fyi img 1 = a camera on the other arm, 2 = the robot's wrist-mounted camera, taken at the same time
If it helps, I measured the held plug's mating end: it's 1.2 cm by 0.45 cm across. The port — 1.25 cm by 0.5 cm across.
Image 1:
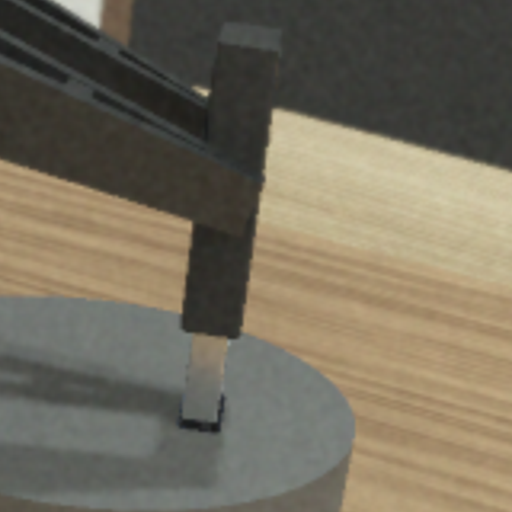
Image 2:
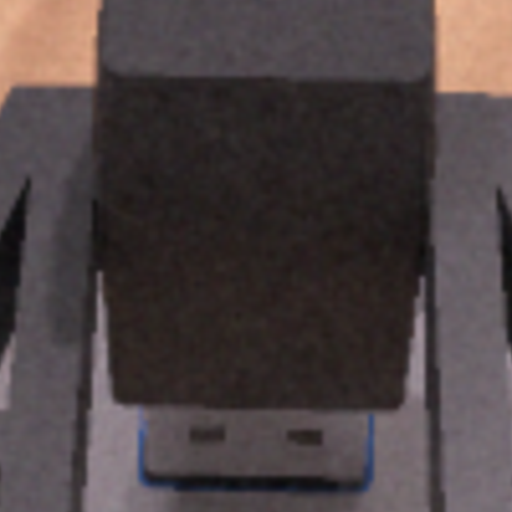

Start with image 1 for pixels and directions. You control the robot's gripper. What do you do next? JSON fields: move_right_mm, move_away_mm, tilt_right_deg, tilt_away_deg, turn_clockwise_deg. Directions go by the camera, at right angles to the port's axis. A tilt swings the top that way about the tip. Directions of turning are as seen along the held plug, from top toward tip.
{"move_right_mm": 0.1, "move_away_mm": 0.0, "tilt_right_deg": 0, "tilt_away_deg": 0, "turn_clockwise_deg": 0}
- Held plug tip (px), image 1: (201, 403)
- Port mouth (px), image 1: (201, 411)
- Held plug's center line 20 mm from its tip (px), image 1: (221, 254)
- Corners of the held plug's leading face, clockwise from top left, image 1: (188, 383), (221, 388), (216, 424), (180, 419)
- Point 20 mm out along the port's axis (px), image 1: (221, 262)
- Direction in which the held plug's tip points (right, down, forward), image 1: [-0.13, 0.86, 0.49]
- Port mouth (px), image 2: (255, 445)
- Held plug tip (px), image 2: (255, 440)
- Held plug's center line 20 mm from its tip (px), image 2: (260, 280)
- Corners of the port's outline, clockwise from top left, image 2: (146, 402), (367, 407), (367, 489), (142, 484)
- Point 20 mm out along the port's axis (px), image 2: (258, 287)
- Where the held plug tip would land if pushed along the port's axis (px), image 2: (255, 447)
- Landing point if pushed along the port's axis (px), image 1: (200, 410)

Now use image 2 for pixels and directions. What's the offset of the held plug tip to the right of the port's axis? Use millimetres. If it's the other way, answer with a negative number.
0.0

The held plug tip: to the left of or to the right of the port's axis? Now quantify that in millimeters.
0.0 mm
